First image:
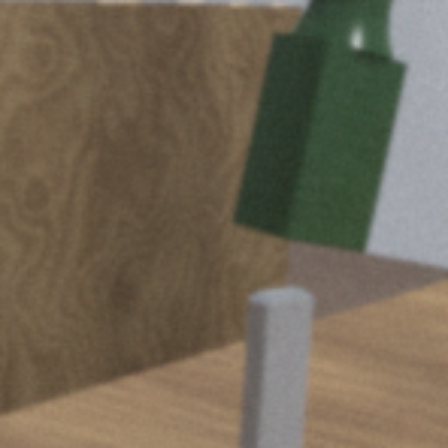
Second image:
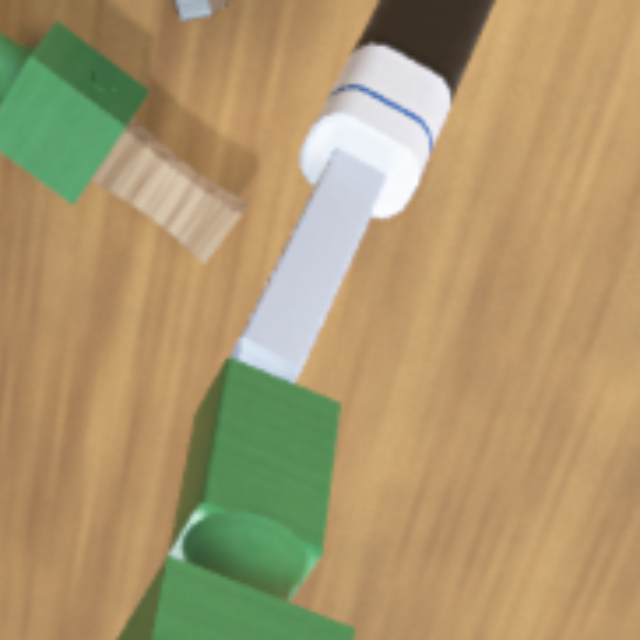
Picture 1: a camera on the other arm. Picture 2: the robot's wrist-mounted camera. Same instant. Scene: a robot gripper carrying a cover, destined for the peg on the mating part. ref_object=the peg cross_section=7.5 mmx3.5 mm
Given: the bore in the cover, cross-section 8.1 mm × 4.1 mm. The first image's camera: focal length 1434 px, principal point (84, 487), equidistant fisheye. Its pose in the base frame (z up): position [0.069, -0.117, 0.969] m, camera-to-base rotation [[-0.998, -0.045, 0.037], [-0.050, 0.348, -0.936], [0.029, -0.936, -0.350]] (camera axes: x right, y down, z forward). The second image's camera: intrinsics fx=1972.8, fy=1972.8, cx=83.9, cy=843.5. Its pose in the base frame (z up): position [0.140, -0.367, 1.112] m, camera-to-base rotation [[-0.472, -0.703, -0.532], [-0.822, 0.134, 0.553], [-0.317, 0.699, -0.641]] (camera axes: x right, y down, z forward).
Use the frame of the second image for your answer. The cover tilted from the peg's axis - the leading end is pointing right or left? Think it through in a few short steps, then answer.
Leading end at (267, 408)
30 mm back along its center line: (235, 614)
If it were straight, that would be at (186, 583)
The difference has a component of 57.5 px right
At about 10.43 px/mm, that's 57.5 / 10.43 = 5.5 mm
Its tail end leans asin(5.5 / 30) = 11° that way, so its leading end points left
Final answer: Left
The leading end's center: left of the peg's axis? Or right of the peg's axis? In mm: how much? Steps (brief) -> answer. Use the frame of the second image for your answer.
Leading end at (267, 408), peg at (262, 368)
Gap along the axis ≈ 5.8 mm
Pushed straight on, it lands at (281, 378)
Its miss has a component of 20.9 px right
Scale that way ≈ 9.34 px/mm
Offset = 20.9 / 9.34 = 2.2 mm
Final answer: Right, 2.2 mm
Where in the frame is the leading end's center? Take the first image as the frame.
(299, 238)
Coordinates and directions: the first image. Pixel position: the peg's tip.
(281, 290)
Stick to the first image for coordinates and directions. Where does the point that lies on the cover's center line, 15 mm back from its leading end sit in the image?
(328, 108)
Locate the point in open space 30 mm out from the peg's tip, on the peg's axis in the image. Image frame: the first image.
(297, 22)
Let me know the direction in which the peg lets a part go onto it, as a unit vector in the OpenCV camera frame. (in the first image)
[-0.03, 0.94, 0.35]
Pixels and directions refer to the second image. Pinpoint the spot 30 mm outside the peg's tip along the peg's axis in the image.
(183, 536)
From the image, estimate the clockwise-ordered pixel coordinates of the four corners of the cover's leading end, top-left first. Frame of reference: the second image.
(228, 353), (343, 401), (304, 461), (192, 415)
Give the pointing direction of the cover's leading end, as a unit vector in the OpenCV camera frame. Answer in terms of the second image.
[0.16, -0.79, 0.59]
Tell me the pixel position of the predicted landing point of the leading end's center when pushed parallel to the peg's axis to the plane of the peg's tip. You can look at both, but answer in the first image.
(295, 288)
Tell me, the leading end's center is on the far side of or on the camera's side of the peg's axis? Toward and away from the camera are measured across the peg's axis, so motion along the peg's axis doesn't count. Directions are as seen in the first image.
Far side
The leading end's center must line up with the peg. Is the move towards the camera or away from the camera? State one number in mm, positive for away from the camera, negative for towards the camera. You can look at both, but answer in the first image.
-1.6
